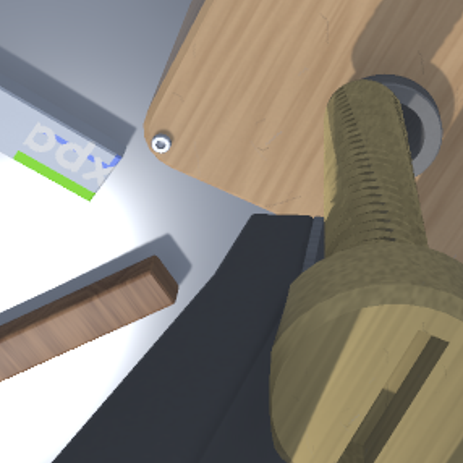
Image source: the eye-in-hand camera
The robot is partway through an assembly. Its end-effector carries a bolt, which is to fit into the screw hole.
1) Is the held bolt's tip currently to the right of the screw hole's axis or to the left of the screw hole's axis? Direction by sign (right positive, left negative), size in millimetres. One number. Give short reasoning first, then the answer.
Tip at (363, 114), screw hole at (385, 136)
Gap along the axis ≈ 3.3 mm
Pushed straight in, it lands at (362, 107)
Its miss has a component of 19.7 px left
Scale that way ≈ 4.81 px/mm
Offset = 19.7 / 4.81 = 4.1 mm
Answer: -4.1
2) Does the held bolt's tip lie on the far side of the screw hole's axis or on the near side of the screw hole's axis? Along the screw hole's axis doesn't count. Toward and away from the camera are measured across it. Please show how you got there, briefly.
Tip at (363, 114), screw hole at (385, 136)
Gap along the axis ≈ 3.3 mm
Pushed straight in, it lands at (362, 107)
Its miss has a component of 31.3 px to the near side
Scale that way ≈ 4.3 px/mm
Offset = 31.3 / 4.3 = 7.3 mm
Answer: near side
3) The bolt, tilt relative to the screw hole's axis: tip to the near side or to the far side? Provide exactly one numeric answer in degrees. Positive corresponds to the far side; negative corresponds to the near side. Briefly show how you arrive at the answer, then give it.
Tip at (363, 114)
50 mm back along its center line: (374, 236)
If it were straight, that would be at (373, 256)
The difference has a component of 19.4 px to the near side
At about 5.44 px/mm, that's 19.4 / 5.44 = 3.6 mm
Its back end leans asin(3.6 / 50) = 4° that way, so its tip points to the far side
Answer: 4
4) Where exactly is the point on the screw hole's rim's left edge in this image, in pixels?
(345, 140)
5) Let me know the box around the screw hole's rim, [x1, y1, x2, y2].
[345, 100, 424, 171]
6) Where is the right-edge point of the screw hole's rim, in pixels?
(424, 132)
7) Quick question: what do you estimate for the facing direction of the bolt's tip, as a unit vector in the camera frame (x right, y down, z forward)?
[-0.08, -0.35, 0.94]
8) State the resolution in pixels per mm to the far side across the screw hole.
4.2
